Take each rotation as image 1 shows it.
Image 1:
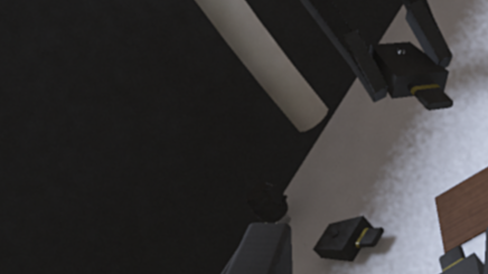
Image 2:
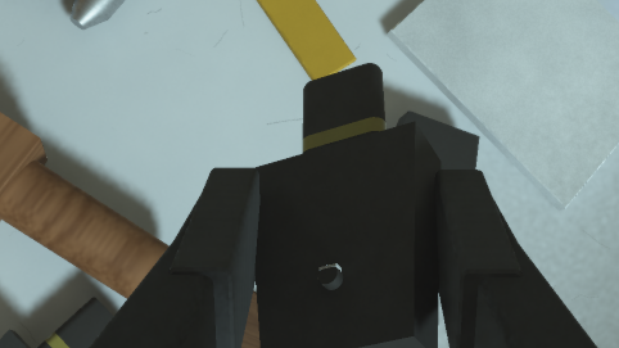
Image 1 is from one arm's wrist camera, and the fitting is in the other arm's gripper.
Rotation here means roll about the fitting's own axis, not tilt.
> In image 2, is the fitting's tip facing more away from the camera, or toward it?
Away
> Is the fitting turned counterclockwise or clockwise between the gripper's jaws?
Clockwise
